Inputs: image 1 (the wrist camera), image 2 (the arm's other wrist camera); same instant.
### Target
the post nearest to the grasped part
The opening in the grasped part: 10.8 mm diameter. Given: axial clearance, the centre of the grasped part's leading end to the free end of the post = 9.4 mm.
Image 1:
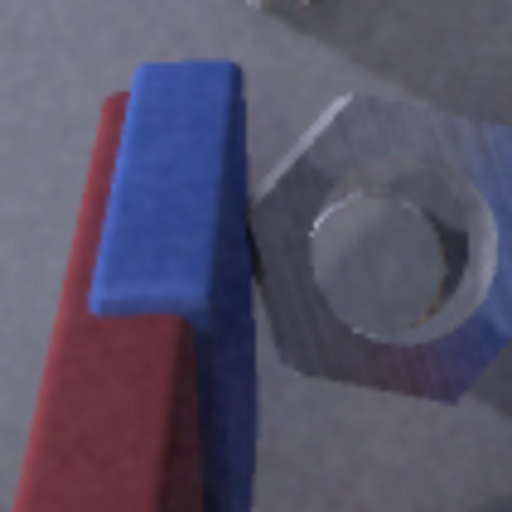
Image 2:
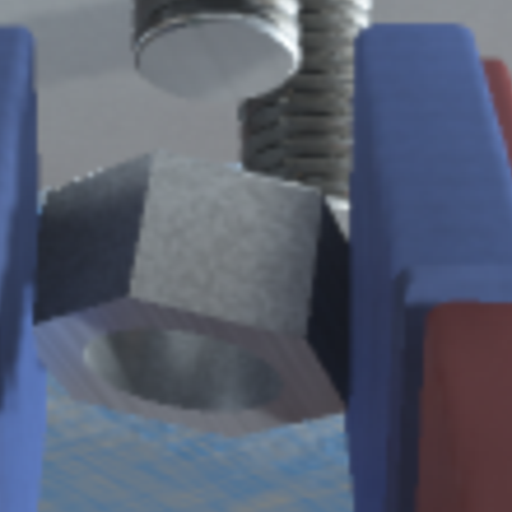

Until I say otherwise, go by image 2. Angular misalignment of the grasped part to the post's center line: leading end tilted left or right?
right

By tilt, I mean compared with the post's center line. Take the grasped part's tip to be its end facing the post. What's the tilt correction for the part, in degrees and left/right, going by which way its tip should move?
9° left

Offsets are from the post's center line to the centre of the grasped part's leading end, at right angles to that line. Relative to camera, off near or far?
Far

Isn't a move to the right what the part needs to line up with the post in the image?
Yes

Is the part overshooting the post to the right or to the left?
left
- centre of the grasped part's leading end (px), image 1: (382, 243)
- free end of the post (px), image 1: (372, 268)
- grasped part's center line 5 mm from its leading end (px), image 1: (395, 246)
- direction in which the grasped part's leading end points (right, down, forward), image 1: [-0.18, 0.15, 0.97]
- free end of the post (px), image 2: (216, 64)
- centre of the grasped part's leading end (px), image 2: (206, 227)
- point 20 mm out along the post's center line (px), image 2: (220, 398)
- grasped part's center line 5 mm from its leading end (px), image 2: (192, 310)
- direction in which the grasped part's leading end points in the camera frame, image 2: [0.17, -0.79, 0.59]
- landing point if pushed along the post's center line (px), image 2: (205, 80)
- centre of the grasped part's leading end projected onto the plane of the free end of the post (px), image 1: (382, 238)
